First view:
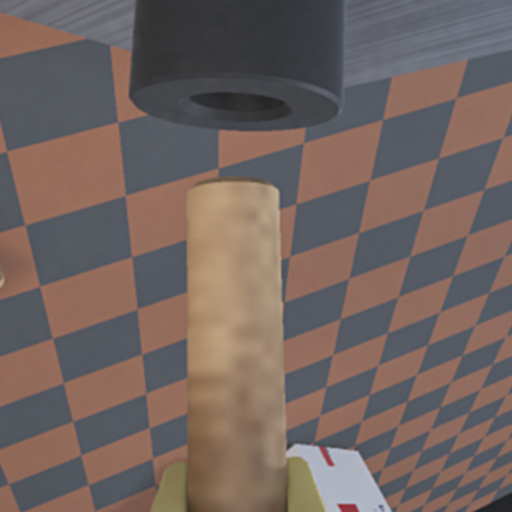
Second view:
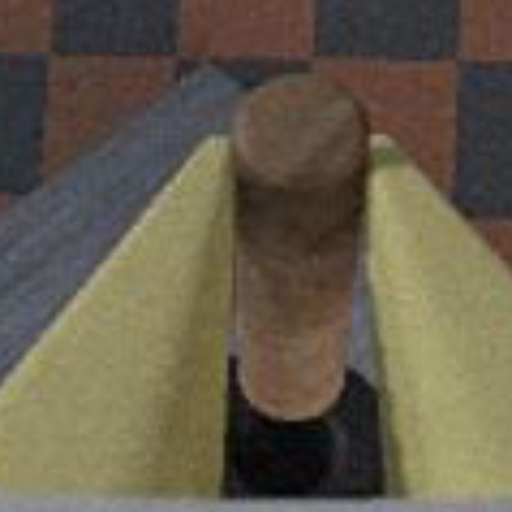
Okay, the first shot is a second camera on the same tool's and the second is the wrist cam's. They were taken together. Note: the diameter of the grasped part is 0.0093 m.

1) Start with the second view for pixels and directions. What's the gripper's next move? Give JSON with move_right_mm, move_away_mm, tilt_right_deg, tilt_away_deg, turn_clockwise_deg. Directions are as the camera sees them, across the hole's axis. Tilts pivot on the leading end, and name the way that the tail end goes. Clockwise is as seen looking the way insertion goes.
{"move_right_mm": 0.4, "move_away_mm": -3.2, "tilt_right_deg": 3, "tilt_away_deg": 5, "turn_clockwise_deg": 0}
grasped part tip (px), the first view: (232, 186)
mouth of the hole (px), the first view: (236, 108)
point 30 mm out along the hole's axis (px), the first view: (221, 418)
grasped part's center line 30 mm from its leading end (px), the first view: (237, 500)
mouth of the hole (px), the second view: (284, 444)
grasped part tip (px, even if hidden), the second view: (291, 375)
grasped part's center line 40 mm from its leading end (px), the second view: (302, 130)
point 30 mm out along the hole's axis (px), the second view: (315, 267)
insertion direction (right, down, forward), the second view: [-0.08, 0.74, 0.67]
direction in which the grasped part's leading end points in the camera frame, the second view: [-0.01, 0.68, 0.73]
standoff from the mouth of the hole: 7.4 mm
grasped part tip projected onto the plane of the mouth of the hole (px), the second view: (285, 414)
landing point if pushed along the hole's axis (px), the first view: (236, 115)
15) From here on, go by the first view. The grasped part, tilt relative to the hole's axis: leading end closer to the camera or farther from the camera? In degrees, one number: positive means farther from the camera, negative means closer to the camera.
+5
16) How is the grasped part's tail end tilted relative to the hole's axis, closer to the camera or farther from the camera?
closer
